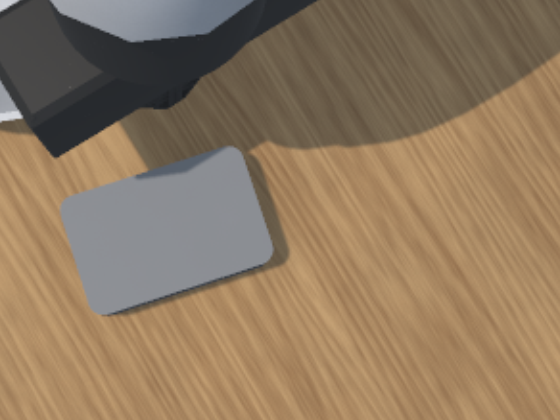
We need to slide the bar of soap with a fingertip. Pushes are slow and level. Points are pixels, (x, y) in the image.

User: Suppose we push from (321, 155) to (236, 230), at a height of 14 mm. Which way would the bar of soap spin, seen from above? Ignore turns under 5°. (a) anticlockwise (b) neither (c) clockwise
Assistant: c
